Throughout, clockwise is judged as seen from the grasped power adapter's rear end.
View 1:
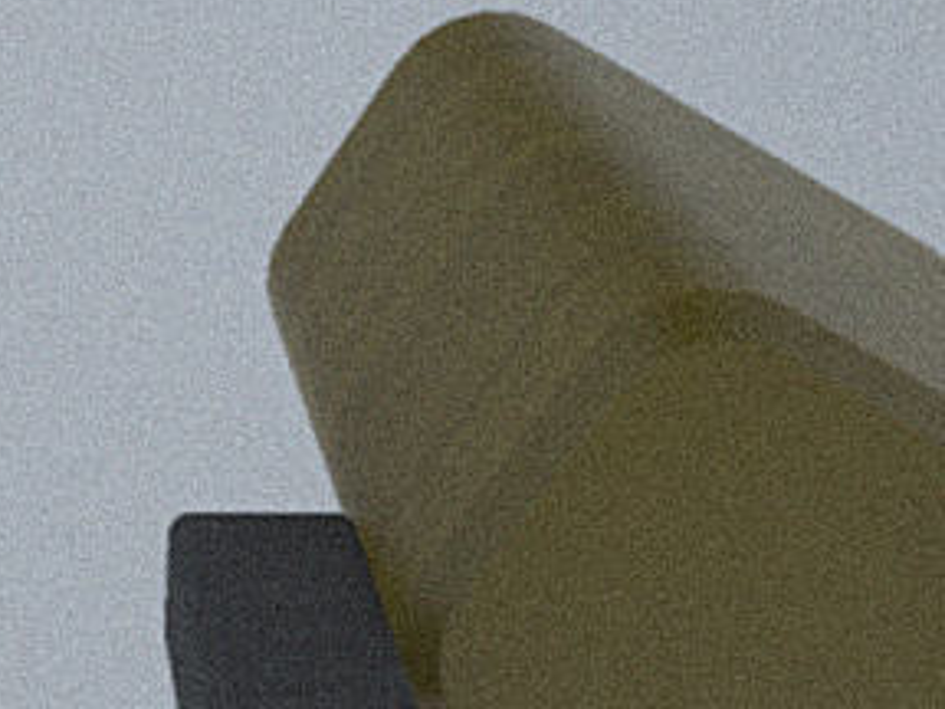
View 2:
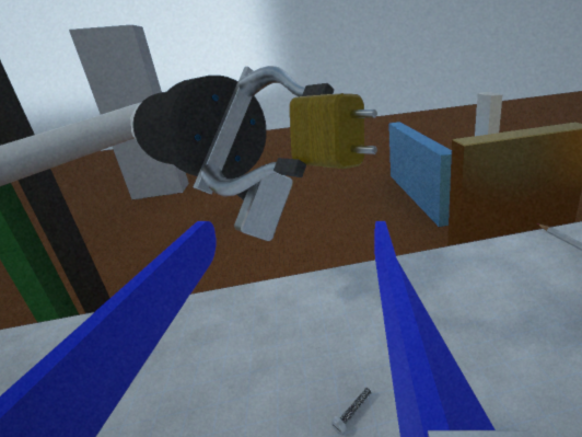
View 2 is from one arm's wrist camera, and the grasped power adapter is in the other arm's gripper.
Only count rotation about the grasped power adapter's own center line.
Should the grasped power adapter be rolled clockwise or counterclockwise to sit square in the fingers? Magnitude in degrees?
counterclockwise, 30.6°
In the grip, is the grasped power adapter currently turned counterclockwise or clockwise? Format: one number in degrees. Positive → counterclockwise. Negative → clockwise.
-30.6
